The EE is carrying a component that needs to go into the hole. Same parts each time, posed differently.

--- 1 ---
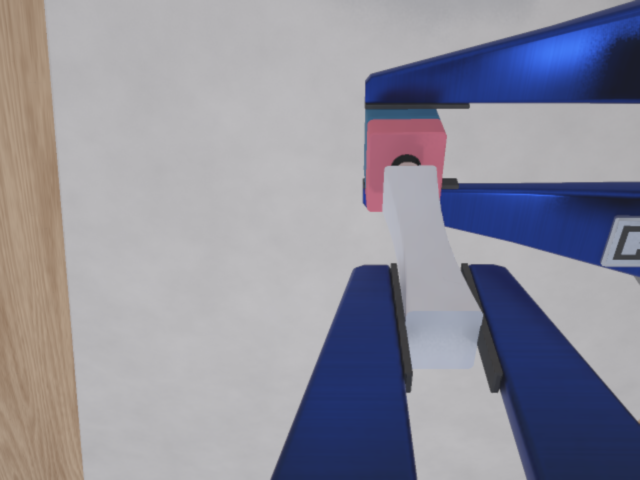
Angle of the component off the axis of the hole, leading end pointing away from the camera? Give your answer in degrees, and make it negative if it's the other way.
0.0
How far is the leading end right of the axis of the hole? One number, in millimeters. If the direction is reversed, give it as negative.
0.0
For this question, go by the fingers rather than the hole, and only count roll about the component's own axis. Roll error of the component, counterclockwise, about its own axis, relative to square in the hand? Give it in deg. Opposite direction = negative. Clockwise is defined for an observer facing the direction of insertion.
0.0

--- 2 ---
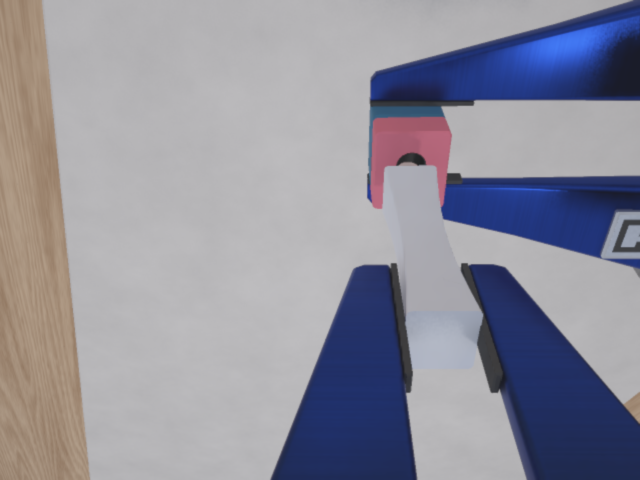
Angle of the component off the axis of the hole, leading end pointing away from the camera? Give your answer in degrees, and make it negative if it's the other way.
+2.3
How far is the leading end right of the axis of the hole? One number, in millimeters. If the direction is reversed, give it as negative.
-1.4
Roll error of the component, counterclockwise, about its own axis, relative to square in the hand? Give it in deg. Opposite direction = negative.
0.0
